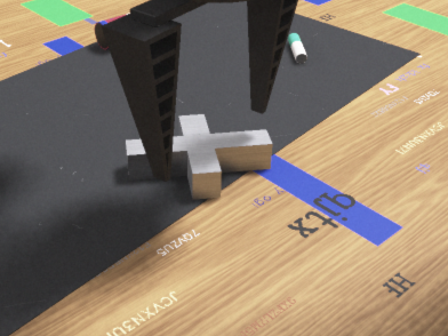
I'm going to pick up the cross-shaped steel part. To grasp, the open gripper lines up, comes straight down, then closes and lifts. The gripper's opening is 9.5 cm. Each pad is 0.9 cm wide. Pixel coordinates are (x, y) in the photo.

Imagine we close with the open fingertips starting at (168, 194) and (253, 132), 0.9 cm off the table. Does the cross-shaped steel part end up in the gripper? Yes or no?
Yes
